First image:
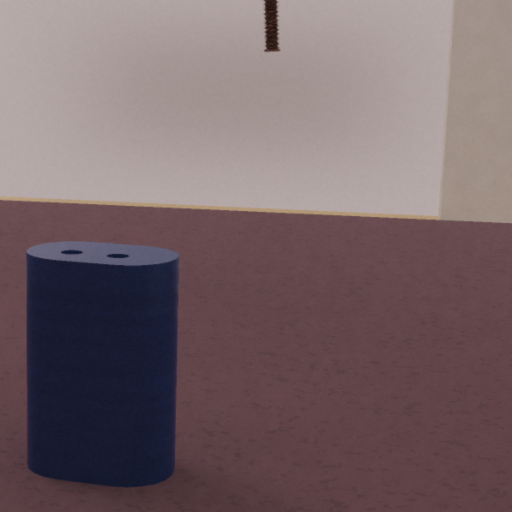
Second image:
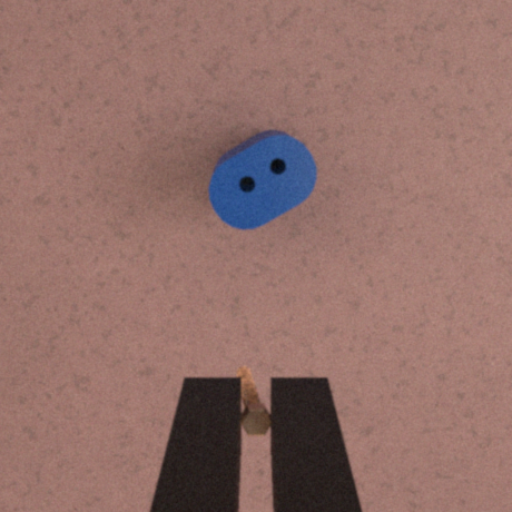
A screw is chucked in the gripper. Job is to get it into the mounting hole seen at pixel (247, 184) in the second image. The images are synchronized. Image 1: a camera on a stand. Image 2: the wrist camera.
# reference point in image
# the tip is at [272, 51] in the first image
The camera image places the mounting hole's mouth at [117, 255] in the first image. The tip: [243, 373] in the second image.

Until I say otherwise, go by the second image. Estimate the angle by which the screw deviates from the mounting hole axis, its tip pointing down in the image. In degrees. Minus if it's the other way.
0.7
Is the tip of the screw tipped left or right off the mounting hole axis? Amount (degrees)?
left, 4.3°
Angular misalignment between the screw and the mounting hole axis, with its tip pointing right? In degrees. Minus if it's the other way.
-4.3
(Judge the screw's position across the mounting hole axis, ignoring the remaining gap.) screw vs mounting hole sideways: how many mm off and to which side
1.2 mm, left
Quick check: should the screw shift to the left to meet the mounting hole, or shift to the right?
It should shift to the right.
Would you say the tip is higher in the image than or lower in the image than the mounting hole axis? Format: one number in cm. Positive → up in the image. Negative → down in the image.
-3.37
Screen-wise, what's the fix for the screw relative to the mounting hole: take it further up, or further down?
Take it further up on the screen.
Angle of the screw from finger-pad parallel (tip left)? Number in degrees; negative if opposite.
5.7
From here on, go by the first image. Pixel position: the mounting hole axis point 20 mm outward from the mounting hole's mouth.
[119, 132]
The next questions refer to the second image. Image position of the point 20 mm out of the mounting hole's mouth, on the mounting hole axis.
[248, 194]
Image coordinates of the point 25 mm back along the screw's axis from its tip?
[256, 420]
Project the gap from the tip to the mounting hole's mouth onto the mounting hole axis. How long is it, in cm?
3.21 cm
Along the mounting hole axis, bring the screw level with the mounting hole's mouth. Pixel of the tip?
[242, 328]
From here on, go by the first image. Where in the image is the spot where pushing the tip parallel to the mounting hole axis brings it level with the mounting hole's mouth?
[265, 234]
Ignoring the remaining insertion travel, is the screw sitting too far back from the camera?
Yes.
